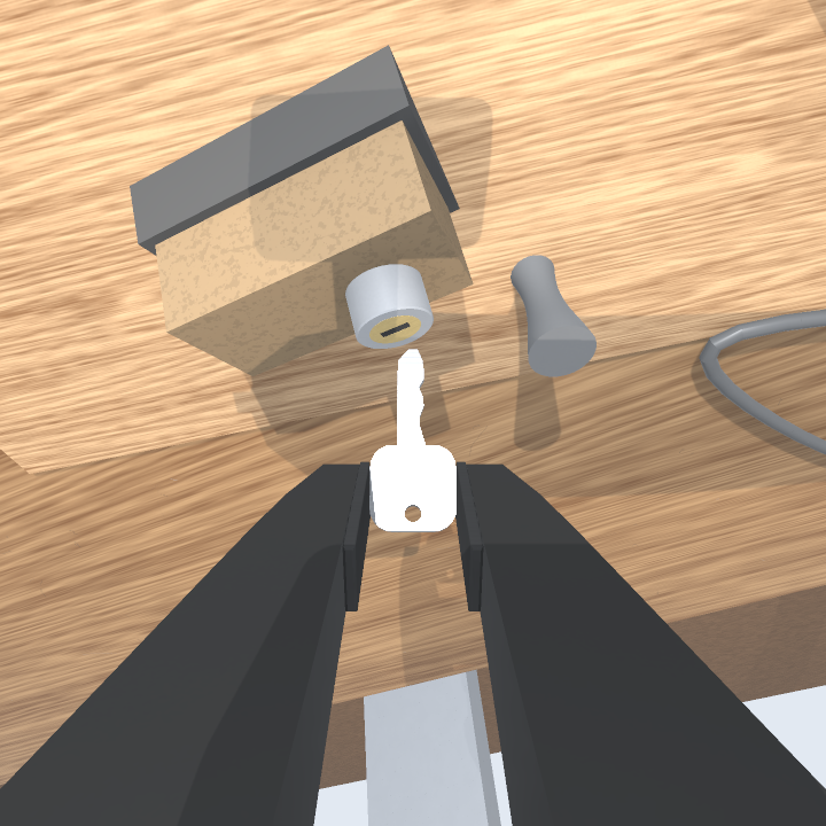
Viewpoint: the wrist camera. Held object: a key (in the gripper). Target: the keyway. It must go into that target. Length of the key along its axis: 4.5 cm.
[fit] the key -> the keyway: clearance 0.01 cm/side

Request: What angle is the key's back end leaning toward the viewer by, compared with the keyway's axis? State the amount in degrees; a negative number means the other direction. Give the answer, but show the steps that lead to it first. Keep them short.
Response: If it were straight, the key would be seen about 65° from end-on
It's seen about 69° from end-on
Its back end leans 69 - 65 = 4° away from the viewer, so its tip points toward the viewer
=> -4
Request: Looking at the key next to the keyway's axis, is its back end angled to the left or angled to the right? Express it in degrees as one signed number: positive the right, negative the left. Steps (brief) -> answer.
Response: Tip at (413, 351)
30 mm back along its center line: (413, 469)
If it were straight, that would be at (444, 462)
The difference has a component of 32.1 px to the left
At about 4.21 px/mm, that's 32.1 / 4.21 = 7.6 mm
Its back end leans asin(7.6 / 30) = 15° that way, so its tip points to the right
=> -15
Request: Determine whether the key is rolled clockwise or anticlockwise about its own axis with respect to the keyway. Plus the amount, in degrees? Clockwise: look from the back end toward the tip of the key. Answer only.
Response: 20° clockwise
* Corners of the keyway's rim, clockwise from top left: (379, 333), (407, 322), (411, 326), (383, 337)
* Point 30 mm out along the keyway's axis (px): (425, 439)
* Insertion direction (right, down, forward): [-0.25, -0.91, 0.33]
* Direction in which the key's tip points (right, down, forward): [0.00, -0.97, 0.26]
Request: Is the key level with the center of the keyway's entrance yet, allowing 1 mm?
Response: No
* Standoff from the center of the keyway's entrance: 6.6 mm
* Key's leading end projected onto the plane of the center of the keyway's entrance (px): (406, 328)
